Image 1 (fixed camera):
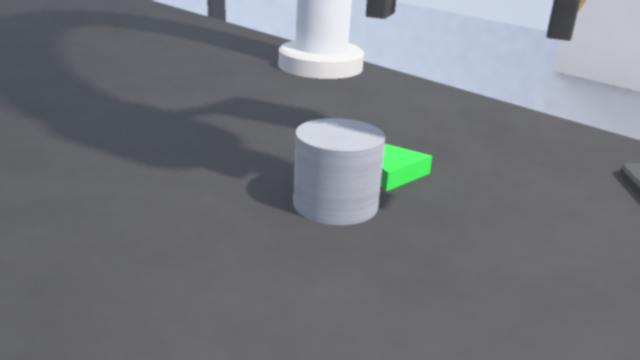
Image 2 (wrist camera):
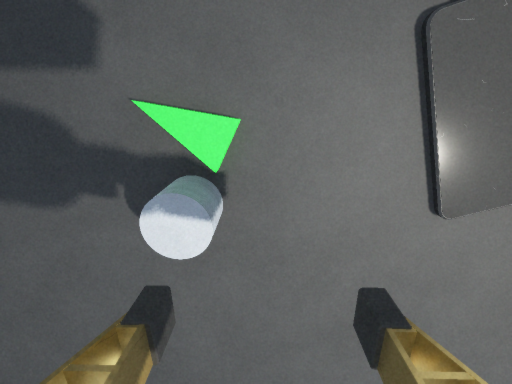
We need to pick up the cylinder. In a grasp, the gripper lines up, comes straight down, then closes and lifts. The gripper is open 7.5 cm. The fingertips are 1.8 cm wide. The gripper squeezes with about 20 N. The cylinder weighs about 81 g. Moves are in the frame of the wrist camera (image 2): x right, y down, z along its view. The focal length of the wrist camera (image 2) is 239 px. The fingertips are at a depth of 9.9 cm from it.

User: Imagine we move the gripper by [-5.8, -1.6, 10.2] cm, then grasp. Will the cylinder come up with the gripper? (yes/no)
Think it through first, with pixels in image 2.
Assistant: Open fingertips: [146, 228] and [234, 229]
Their height above the table: 1.3 cm
Way in: clear.
The fingers overlap it by 3.2 cm from their tips.
Width at the pads: 4.7 cm
Once gripped, the pads press on it about 20° from head-on.
Weight: about 81 g
Center of mass: [186, 214], 1.9 cm horizontally from the middle of where it's gripped
The pads can hold that.
Answer: yes

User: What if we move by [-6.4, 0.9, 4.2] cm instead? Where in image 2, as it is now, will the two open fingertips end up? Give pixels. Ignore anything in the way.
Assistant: [90, 285] and [215, 287]

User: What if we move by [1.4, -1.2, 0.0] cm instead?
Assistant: [206, 275] and [388, 276]

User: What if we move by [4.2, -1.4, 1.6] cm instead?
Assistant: [271, 261] and [429, 262]

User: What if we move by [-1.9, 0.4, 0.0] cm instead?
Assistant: [128, 314] and [309, 316]

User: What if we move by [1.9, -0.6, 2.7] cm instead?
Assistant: [227, 268] and [369, 270]

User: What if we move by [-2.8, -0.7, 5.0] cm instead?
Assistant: [155, 255] and [275, 256]

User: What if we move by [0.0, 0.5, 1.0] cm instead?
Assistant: [181, 305] and [346, 307]

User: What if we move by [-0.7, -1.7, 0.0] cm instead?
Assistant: [156, 265] and [337, 266]
